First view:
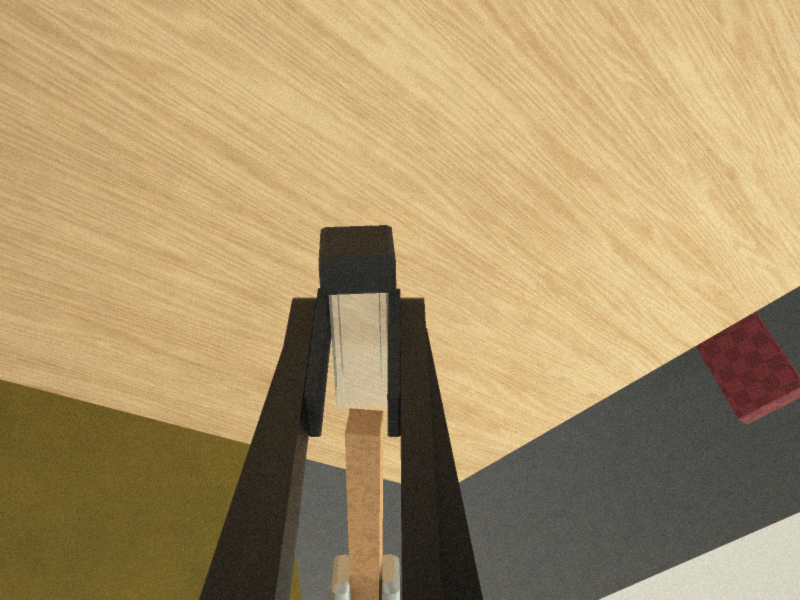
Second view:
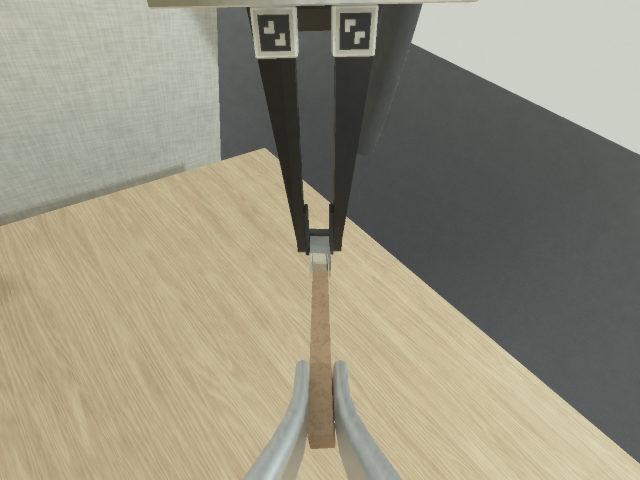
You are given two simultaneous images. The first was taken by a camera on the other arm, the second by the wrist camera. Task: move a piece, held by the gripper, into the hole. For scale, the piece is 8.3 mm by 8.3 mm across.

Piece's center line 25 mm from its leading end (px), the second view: [321, 310]
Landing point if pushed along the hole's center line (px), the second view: [320, 268]
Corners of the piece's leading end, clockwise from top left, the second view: [312, 271], [327, 270], [329, 282], [314, 283]
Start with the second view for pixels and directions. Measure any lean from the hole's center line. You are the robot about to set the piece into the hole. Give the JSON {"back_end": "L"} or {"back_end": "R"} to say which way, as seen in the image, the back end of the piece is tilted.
{"back_end": "L"}
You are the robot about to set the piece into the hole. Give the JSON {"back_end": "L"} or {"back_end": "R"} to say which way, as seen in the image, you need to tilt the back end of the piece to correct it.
{"back_end": "R"}
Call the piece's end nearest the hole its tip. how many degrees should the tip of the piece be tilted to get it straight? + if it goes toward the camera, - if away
-3°
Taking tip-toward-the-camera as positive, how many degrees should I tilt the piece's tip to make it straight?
-3 degrees
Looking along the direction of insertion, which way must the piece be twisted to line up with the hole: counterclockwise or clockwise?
clockwise
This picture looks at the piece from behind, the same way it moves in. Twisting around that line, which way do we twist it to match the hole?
Clockwise.
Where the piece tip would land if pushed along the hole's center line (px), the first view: [363, 393]
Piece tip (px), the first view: [364, 421]
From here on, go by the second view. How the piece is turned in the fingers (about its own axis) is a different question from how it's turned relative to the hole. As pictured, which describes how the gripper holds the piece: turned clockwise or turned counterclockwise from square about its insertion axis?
It's held turned counterclockwise from square.
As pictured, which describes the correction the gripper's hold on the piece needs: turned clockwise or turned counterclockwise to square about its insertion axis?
It needs to be turned clockwise.
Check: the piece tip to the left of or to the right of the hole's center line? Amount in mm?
0 mm
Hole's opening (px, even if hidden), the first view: [362, 389]
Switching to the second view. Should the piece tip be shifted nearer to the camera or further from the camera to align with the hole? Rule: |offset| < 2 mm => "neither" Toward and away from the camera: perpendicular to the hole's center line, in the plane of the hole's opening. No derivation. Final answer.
neither
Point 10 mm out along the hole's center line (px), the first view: [364, 421]
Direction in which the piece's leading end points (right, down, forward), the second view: [0.00, -0.53, 0.85]
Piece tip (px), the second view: [321, 277]
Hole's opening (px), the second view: [320, 270]
